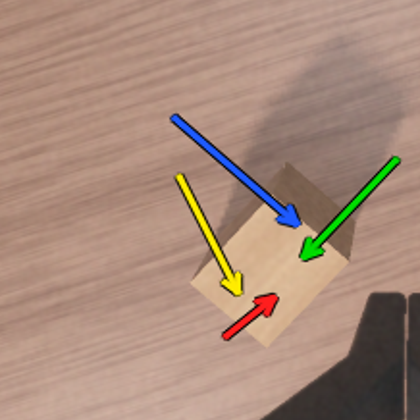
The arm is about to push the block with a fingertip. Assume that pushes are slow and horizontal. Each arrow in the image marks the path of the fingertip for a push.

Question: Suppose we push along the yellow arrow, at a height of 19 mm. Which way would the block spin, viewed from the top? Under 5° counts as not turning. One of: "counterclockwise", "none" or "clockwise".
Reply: counterclockwise
